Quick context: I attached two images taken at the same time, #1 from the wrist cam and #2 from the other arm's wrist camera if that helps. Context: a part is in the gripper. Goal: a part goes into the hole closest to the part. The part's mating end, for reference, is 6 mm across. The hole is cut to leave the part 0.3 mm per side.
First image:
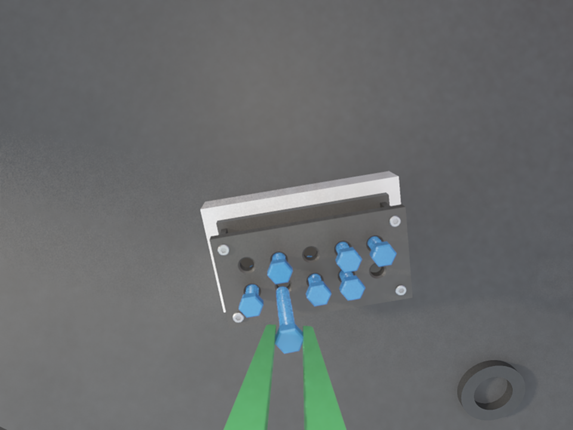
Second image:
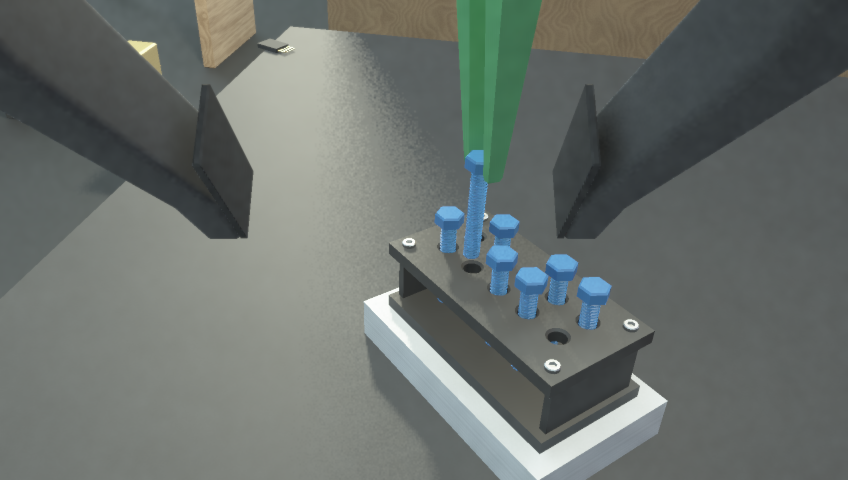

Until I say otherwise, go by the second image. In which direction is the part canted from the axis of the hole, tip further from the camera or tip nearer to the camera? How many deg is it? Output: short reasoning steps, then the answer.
Tip at (471, 254)
30 mm back along its center line: (479, 182)
If it were straight, that would be at (476, 181)
The difference has a component of 0.8 px nearer to the camera
At about 1.48 px/mm, that's 0.8 / 1.48 = 0.5 mm
Its back end leans asin(0.5 / 30) = 1° that way, so its tip points further from the camera
Answer: further, 1 deg
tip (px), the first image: (282, 292)
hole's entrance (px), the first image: (283, 286)
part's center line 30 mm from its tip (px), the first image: (287, 327)
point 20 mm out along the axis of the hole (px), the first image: (285, 307)
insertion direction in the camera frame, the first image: [-0.05, -0.27, 0.96]
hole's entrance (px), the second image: (472, 266)
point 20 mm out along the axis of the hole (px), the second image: (476, 219)
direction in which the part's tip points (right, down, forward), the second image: [-0.05, 0.82, 0.58]
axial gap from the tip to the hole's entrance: 4.9 mm
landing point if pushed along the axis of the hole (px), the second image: (470, 265)
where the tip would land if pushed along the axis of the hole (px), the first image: (281, 287)
